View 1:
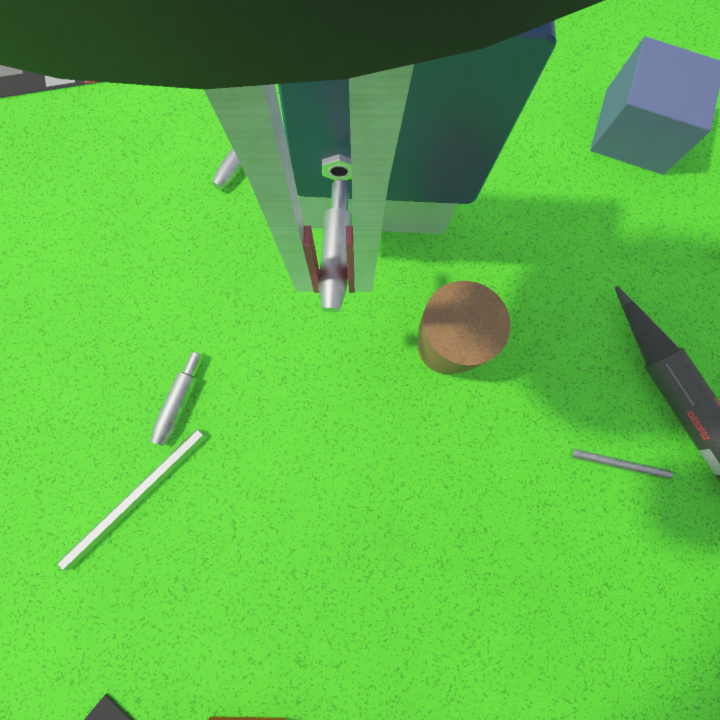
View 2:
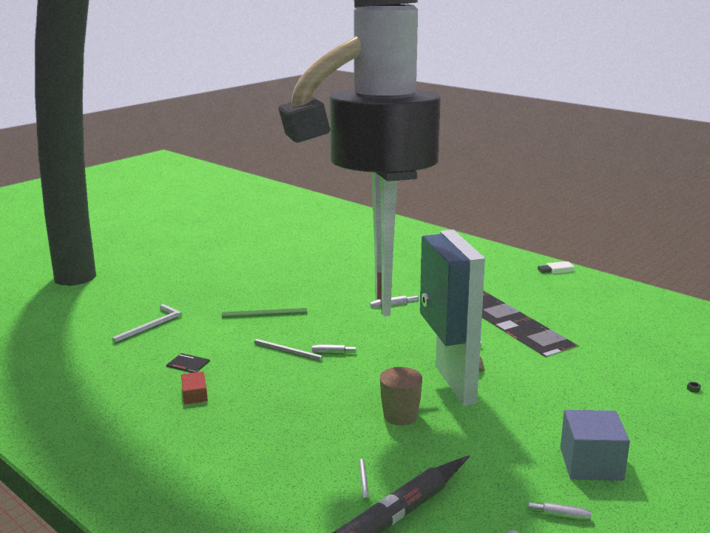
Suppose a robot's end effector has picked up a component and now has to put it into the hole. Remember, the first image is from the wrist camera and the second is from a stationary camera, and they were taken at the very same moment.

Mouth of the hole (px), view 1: [339, 171]
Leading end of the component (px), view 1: [341, 182]
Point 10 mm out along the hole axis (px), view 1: [338, 199]
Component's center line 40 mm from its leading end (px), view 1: [331, 304]
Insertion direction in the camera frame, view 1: [0.02, -0.98, 0.22]
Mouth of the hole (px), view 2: [424, 300]
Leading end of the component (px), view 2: [418, 298]
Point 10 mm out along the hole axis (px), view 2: [412, 301]
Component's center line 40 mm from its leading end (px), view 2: [372, 305]
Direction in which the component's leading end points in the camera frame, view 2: [0.98, -0.14, 0.17]
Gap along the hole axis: 0.005 m
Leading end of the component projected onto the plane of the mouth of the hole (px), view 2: [424, 298]
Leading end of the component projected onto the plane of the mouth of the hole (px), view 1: [341, 167]
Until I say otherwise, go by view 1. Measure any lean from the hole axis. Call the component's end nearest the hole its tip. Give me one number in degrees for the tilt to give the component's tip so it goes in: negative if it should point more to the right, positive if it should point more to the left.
+3°
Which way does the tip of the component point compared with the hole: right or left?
Right
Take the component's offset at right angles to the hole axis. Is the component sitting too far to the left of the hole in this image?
No
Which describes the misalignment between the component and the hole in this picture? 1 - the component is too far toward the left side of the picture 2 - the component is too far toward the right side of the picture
2
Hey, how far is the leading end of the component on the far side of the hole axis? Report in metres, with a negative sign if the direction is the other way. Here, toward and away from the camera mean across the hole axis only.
-0.002
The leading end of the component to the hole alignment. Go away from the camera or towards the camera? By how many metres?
Away, 0.002 m
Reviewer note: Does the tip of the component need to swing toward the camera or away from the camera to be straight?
The tip needs to swing 3° away from the camera.
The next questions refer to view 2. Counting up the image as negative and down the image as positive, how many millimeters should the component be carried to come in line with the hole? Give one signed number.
+2 mm
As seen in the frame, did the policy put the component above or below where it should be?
Above
